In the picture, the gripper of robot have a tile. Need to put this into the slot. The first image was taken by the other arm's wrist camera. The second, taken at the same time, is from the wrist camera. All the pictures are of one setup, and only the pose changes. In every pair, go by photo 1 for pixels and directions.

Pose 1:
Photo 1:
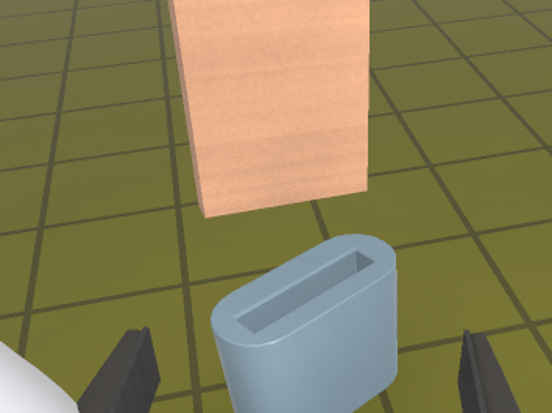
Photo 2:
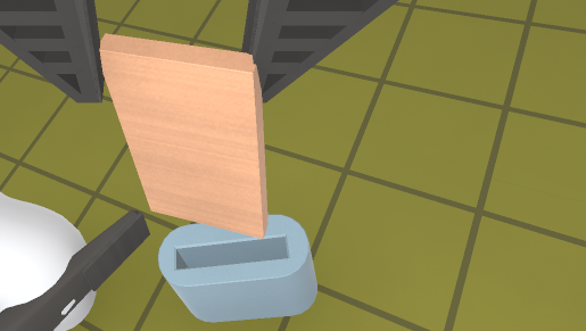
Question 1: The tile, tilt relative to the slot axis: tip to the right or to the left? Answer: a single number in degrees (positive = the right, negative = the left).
-4

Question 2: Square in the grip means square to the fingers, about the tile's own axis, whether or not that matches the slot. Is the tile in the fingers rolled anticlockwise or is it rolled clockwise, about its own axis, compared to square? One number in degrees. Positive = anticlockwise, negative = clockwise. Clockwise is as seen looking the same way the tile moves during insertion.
-20

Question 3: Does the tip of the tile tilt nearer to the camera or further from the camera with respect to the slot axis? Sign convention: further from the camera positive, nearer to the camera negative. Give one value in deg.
-6

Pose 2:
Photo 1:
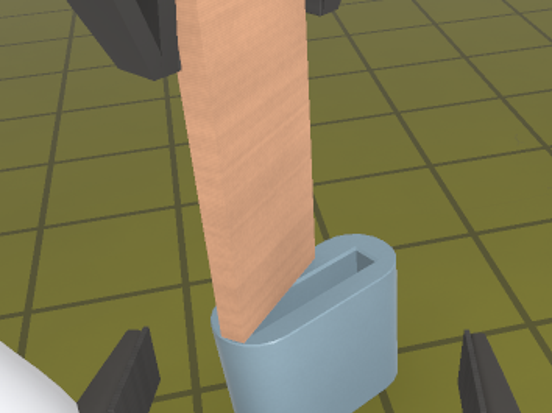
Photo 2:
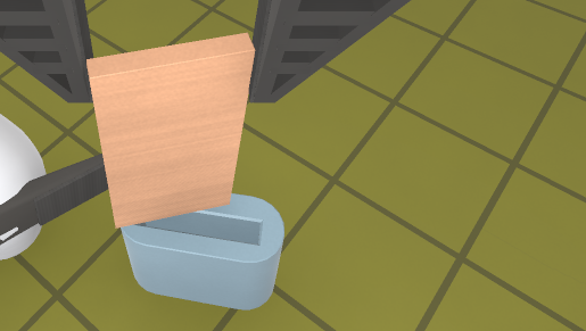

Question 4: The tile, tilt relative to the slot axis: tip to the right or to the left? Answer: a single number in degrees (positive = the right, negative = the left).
-4

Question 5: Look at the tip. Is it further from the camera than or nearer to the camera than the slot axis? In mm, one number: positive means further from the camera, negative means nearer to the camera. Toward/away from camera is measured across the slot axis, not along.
-3

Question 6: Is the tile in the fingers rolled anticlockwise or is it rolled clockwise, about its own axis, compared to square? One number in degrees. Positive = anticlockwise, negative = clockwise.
13

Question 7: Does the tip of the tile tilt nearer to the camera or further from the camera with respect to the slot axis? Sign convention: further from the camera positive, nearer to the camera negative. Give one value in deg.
-1

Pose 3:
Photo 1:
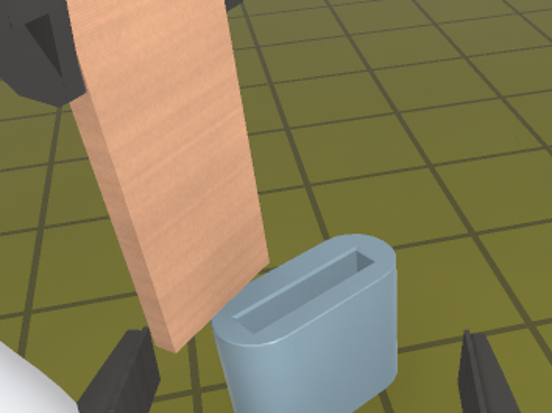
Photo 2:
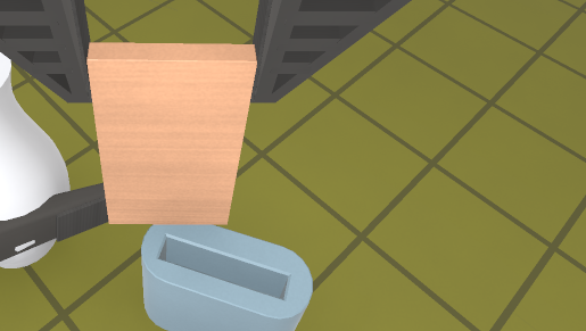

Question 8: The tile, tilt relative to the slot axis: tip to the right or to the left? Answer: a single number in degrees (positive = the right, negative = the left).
0

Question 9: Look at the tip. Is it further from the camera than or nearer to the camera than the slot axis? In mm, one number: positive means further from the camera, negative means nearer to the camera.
-3

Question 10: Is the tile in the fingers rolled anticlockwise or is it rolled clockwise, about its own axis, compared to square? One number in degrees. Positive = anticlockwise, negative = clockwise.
0

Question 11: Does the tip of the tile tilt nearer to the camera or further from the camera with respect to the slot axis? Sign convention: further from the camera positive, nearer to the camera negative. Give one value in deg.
0
